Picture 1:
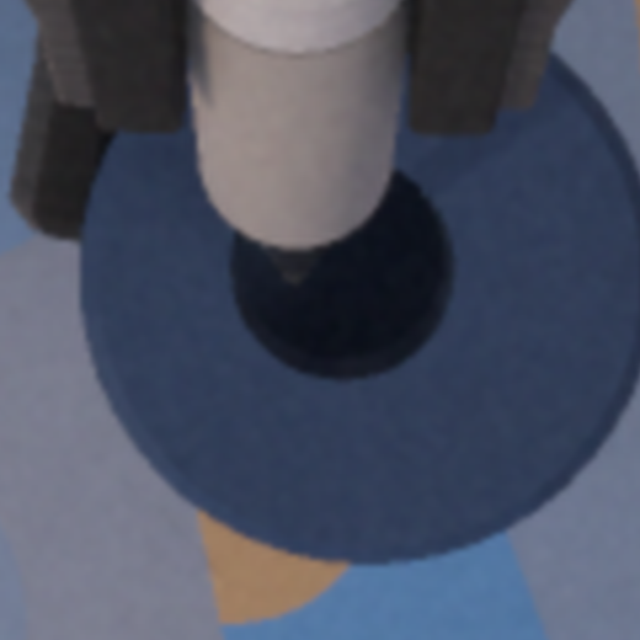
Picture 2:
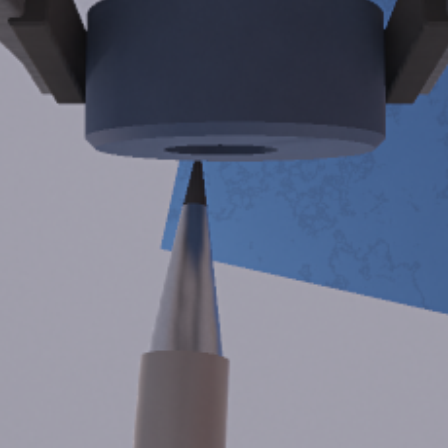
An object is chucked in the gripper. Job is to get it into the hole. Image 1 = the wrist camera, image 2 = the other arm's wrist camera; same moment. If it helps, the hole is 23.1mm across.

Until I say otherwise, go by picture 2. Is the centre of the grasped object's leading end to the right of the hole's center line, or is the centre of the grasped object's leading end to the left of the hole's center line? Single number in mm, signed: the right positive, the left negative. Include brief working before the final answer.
Leading end at (197, 161), hole at (221, 150)
Gap along the axis ≈ 2.2 mm
Pushed straight in, it lands at (197, 150)
Its miss has a component of 23.1 px to the left
Scale that way ≈ 4.97 px/mm
Offset = 23.1 / 4.97 = 4.6 mm
Final answer: -4.6
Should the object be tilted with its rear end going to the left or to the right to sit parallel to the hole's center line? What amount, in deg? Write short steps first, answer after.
Leading end at (197, 161)
50 mm back along its center line: (181, 419)
If it were straight, that would be at (196, 415)
The difference has a component of 13.8 px to the left
At about 5.34 px/mm, that's 13.8 / 5.34 = 2.6 mm
Its rear end leans asin(2.6 / 50) = 3° that way, so its leading end points to the right
Final answer: Right, 3°
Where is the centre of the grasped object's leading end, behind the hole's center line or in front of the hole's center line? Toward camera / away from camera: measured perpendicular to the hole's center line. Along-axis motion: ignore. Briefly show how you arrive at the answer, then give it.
Leading end at (197, 161), hole at (221, 150)
Gap along the axis ≈ 2.2 mm
Pushed straight in, it lands at (197, 150)
Its miss has a component of 0.7 px away from the viewer
Scale that way ≈ 0.45 px/mm
Offset = 0.7 / 0.45 = 1.6 mm
Final answer: Behind
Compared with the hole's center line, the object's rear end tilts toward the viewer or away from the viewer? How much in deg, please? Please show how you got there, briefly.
If it were straight, the object would be seen about 86° from end-on
It's seen about 67° from end-on
Its rear end leans 86 - 67 = 19° toward the viewer, so its leading end points away from the viewer
Final answer: Toward, 19°
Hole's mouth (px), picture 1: (342, 268)
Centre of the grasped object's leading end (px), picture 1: (294, 276)
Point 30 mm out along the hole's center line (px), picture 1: (346, 287)
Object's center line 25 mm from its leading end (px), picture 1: (295, 204)
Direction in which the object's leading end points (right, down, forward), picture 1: [-0.01, 0.28, 0.96]
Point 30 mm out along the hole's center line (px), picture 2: (220, 301)
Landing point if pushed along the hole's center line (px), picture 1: (295, 274)
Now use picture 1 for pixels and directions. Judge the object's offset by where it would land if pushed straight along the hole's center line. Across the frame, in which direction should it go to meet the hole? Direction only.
right
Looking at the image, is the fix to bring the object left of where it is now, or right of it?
The fix is to bring it right.
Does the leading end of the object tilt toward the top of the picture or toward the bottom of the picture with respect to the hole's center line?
Down
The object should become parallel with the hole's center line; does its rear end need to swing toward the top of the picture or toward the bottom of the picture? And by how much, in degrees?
Down, 19°
